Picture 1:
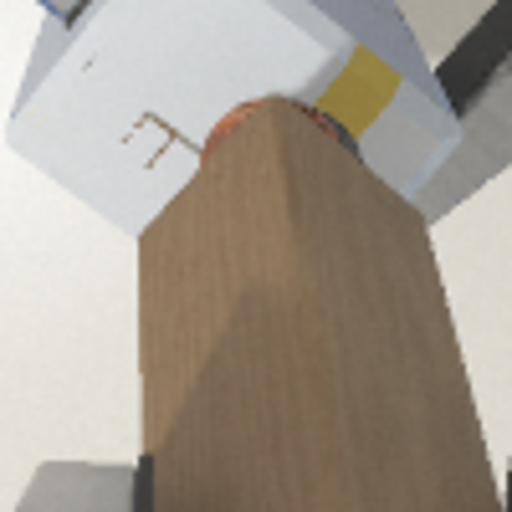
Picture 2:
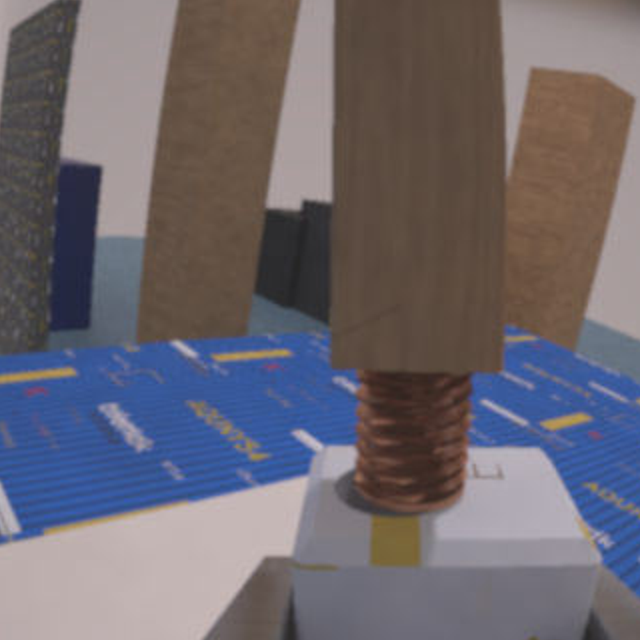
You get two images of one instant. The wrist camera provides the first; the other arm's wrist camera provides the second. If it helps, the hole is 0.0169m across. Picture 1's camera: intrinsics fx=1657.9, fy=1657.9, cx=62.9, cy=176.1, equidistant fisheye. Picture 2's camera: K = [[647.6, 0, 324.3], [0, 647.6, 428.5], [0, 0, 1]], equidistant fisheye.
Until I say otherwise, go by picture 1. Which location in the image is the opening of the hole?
[286, 178]
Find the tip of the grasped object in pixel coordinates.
[271, 164]
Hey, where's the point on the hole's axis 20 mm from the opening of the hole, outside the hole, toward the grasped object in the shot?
[298, 247]
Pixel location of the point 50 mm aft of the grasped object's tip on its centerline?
[301, 369]
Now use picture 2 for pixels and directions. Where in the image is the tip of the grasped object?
[410, 487]
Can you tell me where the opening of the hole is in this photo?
[393, 487]
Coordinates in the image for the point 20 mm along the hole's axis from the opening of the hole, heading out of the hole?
[397, 350]
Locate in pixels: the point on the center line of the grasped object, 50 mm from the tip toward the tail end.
[417, 115]
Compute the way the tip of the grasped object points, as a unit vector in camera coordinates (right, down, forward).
[0.02, 0.92, 0.38]
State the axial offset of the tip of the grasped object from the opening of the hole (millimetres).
0.2 mm
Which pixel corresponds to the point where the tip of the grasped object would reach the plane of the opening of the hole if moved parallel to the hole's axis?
[410, 488]
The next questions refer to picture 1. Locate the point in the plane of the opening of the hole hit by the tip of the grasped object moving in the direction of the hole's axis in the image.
[271, 163]
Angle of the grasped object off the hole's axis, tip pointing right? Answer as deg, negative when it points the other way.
0
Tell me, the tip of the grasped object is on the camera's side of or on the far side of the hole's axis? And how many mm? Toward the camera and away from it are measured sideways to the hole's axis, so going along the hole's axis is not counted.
camera's side, 2.0 mm
